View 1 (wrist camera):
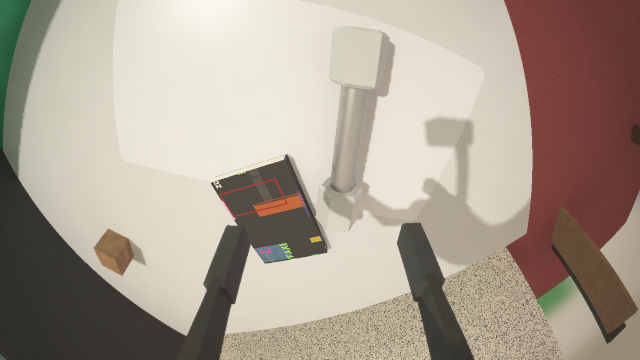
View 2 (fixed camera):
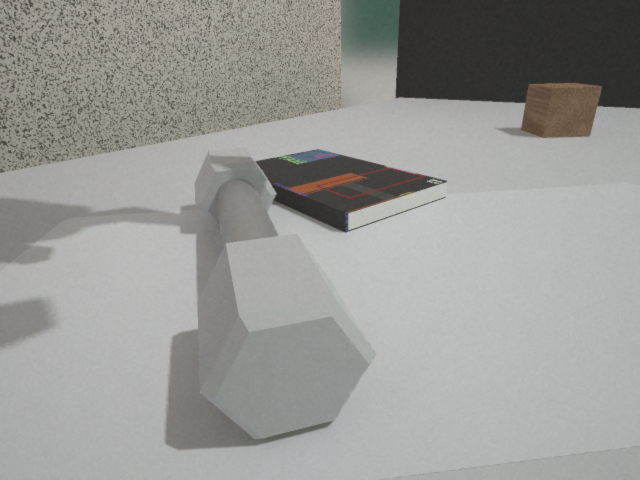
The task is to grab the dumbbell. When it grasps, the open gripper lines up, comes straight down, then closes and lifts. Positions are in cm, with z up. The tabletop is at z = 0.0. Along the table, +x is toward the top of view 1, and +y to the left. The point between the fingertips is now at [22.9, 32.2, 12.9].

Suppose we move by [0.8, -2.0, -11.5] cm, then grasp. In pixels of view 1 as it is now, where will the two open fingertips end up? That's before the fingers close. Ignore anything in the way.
[299, 139] and [387, 138]

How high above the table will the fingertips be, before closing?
1.4 cm

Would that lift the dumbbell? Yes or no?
Yes

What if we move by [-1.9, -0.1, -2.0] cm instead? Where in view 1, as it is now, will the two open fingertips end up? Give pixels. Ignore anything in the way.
[262, 234] and [387, 232]

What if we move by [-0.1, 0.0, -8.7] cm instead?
[273, 161] and [371, 160]

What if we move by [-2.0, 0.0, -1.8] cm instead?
[260, 237] and [385, 235]

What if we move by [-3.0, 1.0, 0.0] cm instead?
[242, 267] and [372, 268]

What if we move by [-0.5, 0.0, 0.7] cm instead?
[247, 251] and [400, 249]

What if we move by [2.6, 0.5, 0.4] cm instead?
[226, 203] and [401, 200]

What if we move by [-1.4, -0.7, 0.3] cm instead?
[264, 258] and [406, 254]

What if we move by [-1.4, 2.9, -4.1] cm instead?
[228, 207] and [340, 207]
